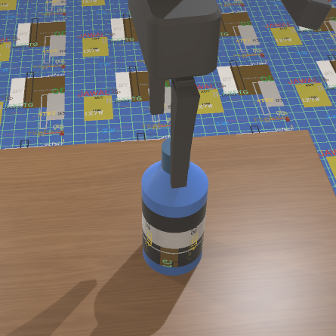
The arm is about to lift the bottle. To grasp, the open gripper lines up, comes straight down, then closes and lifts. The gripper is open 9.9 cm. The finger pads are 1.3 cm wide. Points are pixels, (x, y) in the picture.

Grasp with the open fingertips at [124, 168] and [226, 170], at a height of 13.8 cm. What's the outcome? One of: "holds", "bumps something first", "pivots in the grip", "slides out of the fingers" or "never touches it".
holds
